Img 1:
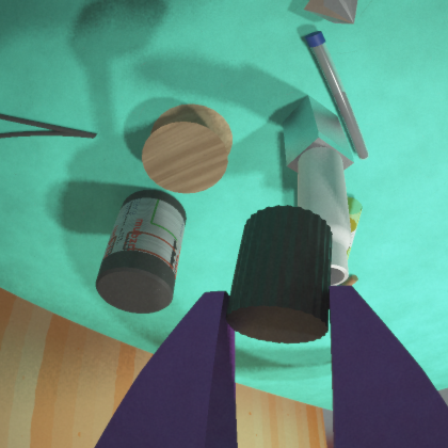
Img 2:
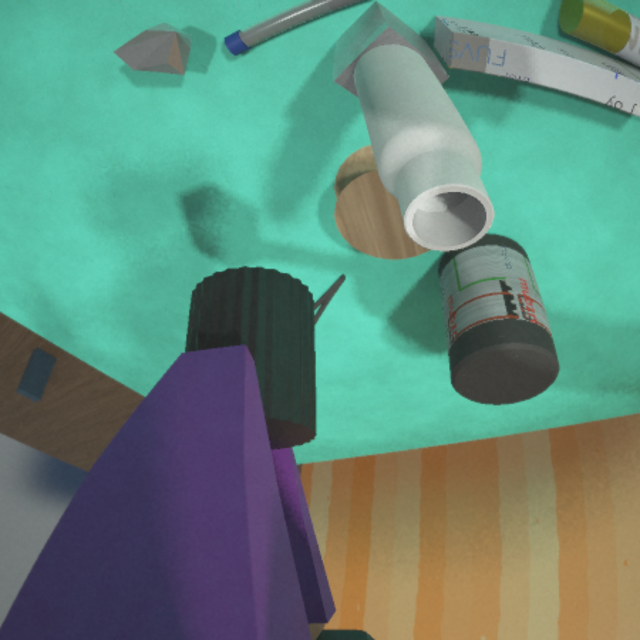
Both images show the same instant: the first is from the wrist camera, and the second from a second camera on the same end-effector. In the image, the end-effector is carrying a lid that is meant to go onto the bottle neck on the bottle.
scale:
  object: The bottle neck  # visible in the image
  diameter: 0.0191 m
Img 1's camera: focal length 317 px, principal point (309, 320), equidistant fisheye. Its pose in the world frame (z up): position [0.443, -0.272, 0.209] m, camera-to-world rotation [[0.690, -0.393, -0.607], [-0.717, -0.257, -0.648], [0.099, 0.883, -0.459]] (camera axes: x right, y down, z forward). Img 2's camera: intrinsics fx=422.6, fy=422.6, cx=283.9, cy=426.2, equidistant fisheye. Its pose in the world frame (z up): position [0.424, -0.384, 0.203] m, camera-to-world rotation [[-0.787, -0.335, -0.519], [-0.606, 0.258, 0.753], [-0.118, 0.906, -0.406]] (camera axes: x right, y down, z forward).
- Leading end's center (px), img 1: (288, 234)
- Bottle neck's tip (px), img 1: (326, 276)
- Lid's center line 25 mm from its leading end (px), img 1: (278, 311)
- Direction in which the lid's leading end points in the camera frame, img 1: [0.07, -0.92, 0.38]
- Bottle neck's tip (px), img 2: (450, 220)
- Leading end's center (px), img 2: (252, 302)
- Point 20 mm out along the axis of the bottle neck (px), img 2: (472, 298)
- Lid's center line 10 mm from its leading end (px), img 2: (250, 343)
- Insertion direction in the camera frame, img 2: [0.01, -0.94, 0.34]
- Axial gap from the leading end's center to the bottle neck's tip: 9 mm
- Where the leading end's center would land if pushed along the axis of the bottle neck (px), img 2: (254, 270)
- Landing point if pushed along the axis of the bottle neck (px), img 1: (288, 211)
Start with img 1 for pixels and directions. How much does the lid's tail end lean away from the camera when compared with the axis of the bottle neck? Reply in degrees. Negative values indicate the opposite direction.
0
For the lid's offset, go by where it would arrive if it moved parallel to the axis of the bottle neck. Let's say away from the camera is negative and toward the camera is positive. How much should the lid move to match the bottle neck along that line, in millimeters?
-42 mm
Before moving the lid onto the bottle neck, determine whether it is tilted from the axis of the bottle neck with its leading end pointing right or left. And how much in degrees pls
Right, 5°
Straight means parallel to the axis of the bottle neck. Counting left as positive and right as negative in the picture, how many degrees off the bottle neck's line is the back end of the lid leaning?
5°
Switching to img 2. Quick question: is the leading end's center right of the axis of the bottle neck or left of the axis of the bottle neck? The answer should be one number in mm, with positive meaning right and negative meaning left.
-43
